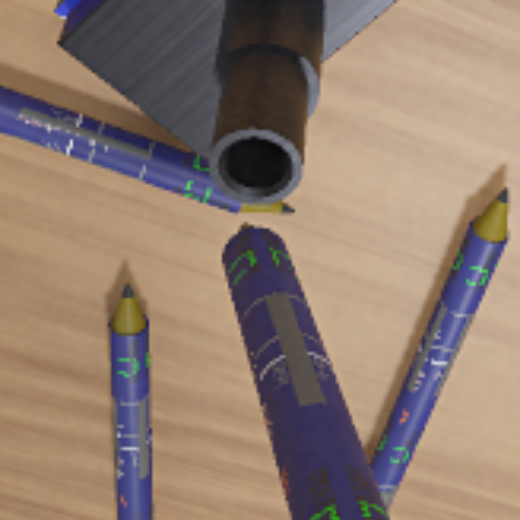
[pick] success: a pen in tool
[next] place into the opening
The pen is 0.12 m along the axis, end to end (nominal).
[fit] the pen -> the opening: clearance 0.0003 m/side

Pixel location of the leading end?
(244, 225)

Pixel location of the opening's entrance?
(255, 167)

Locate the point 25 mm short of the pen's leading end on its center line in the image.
(265, 288)

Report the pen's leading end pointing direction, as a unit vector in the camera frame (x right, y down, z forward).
[-0.22, -0.35, 0.91]

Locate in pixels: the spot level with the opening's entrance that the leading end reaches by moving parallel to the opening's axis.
(251, 170)

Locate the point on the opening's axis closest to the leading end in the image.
(248, 222)

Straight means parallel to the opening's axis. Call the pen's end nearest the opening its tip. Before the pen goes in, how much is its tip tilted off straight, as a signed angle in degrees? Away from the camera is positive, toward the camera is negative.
+18°

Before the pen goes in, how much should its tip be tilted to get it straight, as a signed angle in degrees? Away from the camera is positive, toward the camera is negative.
-18°

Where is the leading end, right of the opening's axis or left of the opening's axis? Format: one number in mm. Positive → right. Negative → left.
-0.7

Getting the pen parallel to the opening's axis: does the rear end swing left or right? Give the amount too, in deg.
10° left

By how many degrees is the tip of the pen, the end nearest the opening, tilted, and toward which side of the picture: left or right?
10° to the left

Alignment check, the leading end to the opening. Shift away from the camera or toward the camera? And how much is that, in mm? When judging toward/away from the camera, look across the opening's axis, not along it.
0.7 mm toward
